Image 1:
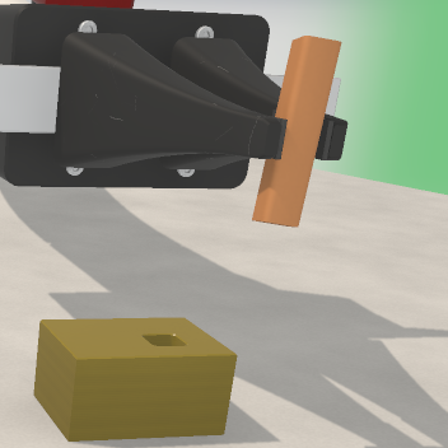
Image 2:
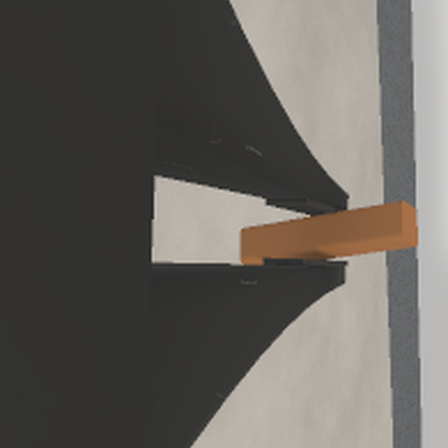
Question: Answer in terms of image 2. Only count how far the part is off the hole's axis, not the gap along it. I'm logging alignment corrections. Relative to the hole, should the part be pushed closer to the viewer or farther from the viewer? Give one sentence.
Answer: It should be pushed closer to the viewer.
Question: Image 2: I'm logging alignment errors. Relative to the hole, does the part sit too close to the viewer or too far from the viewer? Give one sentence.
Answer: It sits too far from the viewer.
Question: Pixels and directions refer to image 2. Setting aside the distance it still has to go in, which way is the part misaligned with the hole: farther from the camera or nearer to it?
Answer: Farther
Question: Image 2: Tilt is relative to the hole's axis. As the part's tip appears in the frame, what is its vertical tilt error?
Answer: Tip tilted down
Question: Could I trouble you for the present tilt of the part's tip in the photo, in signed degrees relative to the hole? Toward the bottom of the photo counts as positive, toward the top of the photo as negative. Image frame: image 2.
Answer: +8°
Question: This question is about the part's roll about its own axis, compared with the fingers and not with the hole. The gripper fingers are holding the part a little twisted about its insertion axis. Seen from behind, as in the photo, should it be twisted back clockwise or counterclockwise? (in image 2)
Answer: Counterclockwise
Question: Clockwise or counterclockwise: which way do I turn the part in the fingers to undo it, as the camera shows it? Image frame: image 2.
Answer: counterclockwise
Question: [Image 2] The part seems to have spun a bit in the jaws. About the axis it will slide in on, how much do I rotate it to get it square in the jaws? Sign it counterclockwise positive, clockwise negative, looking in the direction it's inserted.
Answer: 10°
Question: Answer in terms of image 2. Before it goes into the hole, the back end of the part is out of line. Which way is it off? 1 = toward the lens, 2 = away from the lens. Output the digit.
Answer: 1
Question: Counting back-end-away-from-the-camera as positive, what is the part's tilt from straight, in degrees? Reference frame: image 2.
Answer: -9 degrees
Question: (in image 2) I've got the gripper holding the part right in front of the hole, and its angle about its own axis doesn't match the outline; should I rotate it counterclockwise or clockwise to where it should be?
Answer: Rotate it 10° counterclockwise.
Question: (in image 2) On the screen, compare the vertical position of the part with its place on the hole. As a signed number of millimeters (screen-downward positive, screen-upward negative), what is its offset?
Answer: -15.4 mm
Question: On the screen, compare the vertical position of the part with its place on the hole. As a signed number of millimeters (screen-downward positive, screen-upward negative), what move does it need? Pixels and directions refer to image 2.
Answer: +15.4 mm
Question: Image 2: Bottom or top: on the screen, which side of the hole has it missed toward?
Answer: top
